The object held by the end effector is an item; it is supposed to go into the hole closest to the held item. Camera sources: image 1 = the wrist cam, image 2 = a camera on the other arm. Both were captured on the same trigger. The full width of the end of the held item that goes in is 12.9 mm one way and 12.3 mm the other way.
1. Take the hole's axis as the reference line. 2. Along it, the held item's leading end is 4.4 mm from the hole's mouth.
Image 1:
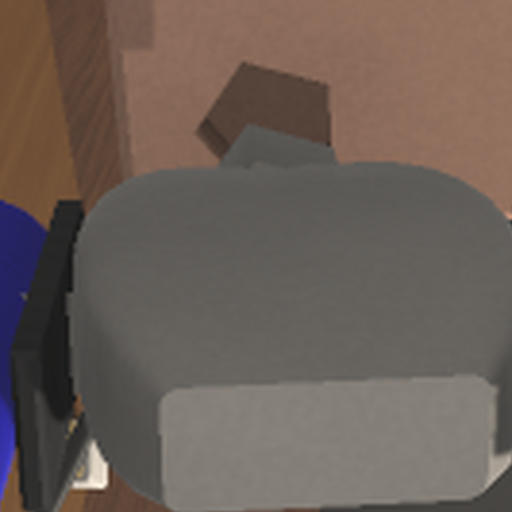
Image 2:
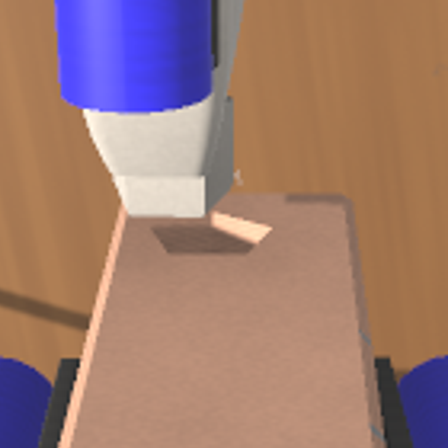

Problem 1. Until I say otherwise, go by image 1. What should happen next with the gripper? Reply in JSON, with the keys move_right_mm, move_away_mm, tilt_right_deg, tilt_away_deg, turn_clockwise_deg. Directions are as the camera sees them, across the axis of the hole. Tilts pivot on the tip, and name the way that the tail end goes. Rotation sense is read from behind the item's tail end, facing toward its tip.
{"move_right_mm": -0.4, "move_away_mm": -4.0, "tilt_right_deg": -5, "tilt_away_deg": 1, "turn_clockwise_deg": -3}
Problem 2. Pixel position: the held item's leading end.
(271, 187)
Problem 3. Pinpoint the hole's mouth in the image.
(269, 129)
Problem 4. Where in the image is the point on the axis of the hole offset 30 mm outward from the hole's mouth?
(263, 264)
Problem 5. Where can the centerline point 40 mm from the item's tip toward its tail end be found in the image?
(316, 395)
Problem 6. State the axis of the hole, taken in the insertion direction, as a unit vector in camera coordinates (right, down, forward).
[0.00, -0.45, 0.89]
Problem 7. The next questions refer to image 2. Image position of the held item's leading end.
(171, 194)
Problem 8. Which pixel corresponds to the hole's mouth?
(209, 234)
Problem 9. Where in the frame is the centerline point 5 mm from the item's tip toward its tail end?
(170, 150)
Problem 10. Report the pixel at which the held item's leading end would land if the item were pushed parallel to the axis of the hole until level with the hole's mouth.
(172, 234)
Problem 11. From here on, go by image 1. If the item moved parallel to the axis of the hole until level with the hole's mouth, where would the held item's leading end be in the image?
(272, 170)
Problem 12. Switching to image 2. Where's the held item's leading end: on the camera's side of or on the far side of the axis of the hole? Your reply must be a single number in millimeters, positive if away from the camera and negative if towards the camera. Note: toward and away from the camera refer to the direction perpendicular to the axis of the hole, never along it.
0.2
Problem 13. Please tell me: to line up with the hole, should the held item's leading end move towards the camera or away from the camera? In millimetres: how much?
towards, 0.2 mm
